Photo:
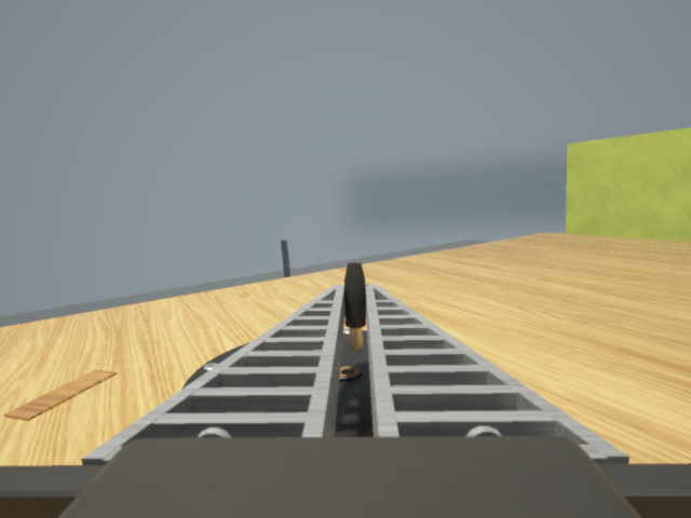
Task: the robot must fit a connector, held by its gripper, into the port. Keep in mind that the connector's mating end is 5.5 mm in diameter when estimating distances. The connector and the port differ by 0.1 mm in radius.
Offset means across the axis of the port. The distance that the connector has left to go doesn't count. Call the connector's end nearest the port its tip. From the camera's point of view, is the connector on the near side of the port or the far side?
The far side.

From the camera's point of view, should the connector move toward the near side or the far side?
Toward the near side.

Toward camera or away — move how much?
3 mm toward the camera.

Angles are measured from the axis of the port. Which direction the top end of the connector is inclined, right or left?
It is inclined to the right.

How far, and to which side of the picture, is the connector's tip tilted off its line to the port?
3° to the left

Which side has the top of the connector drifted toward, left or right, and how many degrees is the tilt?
Right, 3°

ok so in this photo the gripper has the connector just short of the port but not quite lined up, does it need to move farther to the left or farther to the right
farther to the left
